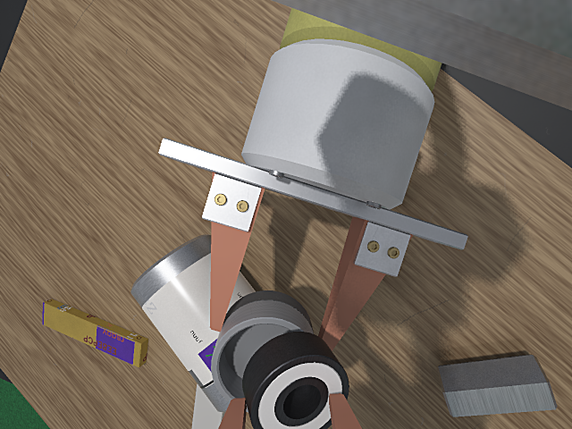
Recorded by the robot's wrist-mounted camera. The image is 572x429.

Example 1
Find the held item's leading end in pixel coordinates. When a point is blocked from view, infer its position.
[289, 373]
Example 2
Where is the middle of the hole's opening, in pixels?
[265, 368]
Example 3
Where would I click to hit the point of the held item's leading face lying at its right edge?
[332, 363]
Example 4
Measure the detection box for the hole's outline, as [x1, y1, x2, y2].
[219, 325, 311, 408]
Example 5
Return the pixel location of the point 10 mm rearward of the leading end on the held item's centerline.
[299, 395]
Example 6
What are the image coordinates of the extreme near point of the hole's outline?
[264, 325]
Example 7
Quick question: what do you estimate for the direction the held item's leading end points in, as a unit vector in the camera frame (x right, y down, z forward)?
[-0.31, -0.24, 0.92]
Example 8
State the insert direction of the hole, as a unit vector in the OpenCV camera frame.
[-0.03, -0.18, 0.98]
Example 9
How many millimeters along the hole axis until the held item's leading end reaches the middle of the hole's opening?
4.9 mm
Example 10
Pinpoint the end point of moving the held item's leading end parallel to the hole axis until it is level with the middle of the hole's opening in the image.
[288, 365]
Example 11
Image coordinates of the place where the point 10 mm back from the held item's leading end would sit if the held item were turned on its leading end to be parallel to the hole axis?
[290, 394]
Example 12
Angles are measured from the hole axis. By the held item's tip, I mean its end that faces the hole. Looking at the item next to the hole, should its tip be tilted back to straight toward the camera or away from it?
Its tip should be tilted back away from the camera.
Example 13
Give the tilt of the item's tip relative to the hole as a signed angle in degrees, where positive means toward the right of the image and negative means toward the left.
-16°
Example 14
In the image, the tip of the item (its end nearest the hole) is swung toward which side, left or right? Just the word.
left
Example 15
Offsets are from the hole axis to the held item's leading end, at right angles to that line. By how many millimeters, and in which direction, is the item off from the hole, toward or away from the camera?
1.0 mm toward the camera
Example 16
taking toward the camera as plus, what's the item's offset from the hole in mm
+1.0 mm
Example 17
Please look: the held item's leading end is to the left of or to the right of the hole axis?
Right
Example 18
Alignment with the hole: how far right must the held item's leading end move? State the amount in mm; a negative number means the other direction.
-8.3
